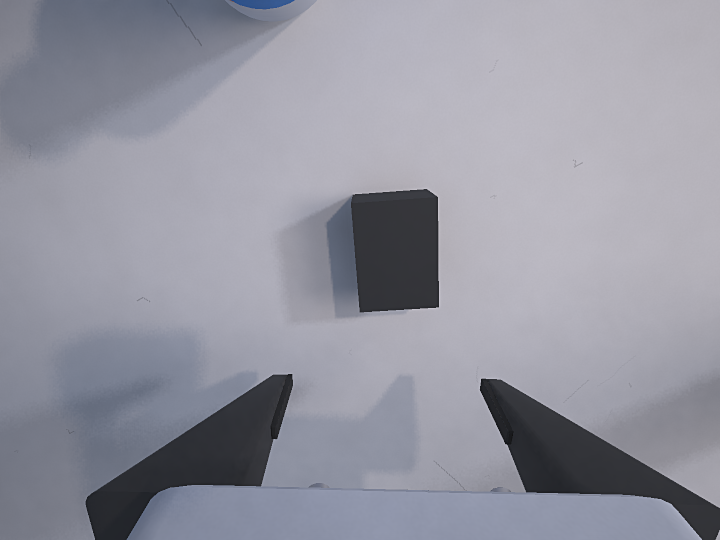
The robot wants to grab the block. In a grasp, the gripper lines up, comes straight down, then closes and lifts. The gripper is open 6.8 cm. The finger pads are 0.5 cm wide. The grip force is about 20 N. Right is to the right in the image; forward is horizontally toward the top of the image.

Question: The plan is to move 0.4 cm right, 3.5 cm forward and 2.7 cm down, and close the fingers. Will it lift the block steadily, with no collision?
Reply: No.

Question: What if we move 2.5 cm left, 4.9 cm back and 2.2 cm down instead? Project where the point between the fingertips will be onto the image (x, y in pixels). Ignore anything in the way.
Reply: (328, 442)

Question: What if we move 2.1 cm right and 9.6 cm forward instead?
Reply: (467, 89)

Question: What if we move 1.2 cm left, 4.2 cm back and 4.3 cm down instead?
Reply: (356, 402)

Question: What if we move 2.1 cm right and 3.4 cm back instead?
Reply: (437, 456)
